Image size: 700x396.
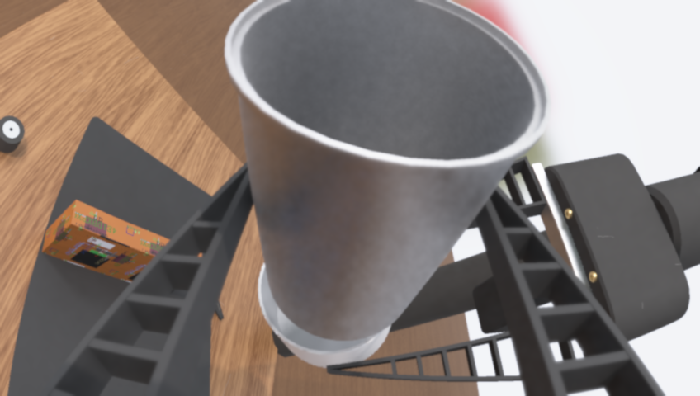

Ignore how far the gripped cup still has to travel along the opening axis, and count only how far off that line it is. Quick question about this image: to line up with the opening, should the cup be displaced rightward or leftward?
It should be displaced leftward.
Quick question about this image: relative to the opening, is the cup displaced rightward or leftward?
It's displaced rightward.
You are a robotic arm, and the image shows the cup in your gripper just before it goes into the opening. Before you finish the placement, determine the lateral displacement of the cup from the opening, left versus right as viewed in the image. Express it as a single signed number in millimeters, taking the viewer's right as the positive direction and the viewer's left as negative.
+5.8 mm
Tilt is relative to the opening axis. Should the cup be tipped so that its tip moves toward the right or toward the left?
Its tip should move toward the right.
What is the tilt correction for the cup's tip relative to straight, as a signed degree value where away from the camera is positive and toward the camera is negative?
+2.9°
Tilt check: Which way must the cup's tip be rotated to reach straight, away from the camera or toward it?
The tip must be rotated 2.9° away from the camera.
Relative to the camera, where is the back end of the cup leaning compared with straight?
Away from the camera
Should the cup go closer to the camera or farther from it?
Farther
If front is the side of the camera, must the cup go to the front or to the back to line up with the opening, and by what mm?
To the back, 2.3 mm.
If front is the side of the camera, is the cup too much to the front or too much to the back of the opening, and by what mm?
Too much to the front, 2.3 mm.
